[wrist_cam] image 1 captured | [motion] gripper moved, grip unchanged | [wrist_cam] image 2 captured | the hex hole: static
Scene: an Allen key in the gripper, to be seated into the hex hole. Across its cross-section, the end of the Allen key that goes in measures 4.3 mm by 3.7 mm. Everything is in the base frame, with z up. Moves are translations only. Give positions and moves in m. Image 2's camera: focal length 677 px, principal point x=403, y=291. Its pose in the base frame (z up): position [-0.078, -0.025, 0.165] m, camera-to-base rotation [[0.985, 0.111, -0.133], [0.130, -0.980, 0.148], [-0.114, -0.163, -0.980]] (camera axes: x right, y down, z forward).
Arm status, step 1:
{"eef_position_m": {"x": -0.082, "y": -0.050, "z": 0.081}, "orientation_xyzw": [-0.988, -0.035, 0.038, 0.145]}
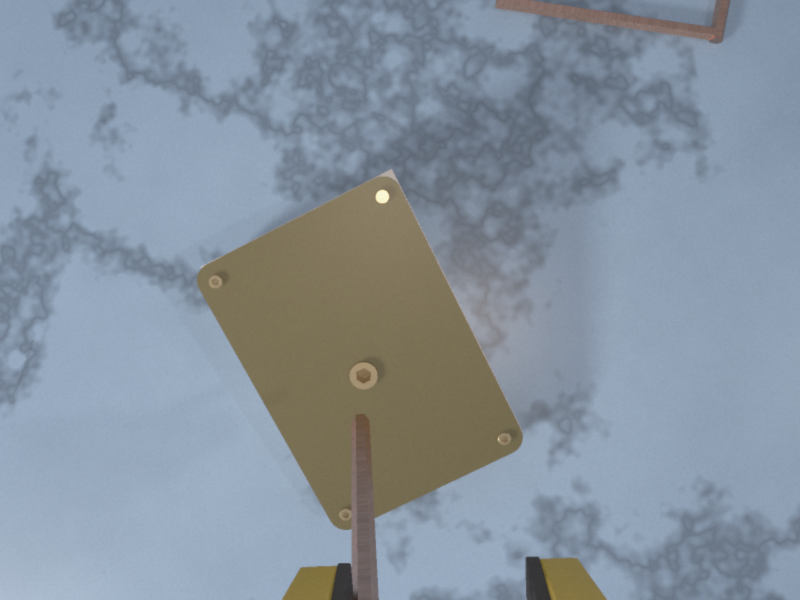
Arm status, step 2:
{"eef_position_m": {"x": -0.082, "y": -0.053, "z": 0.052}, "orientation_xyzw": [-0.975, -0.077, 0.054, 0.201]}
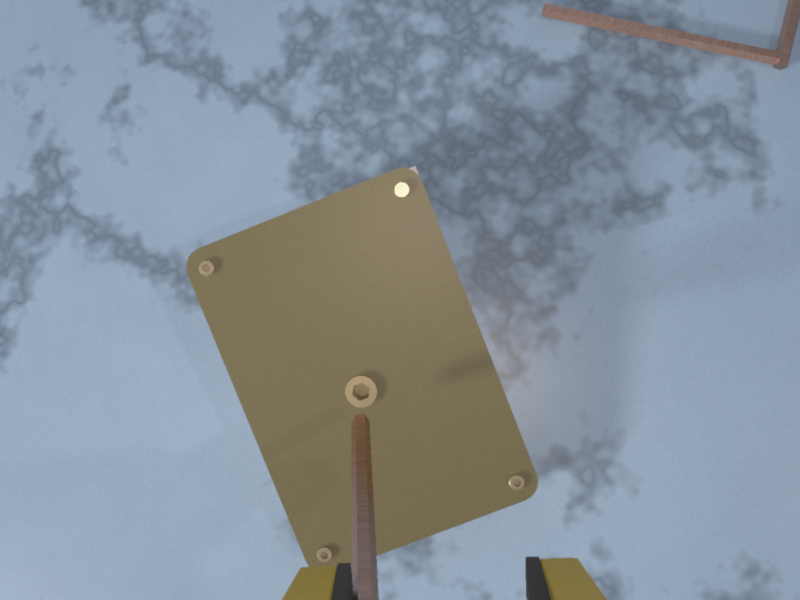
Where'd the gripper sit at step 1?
{"x": -0.082, "y": -0.050, "z": 0.081}
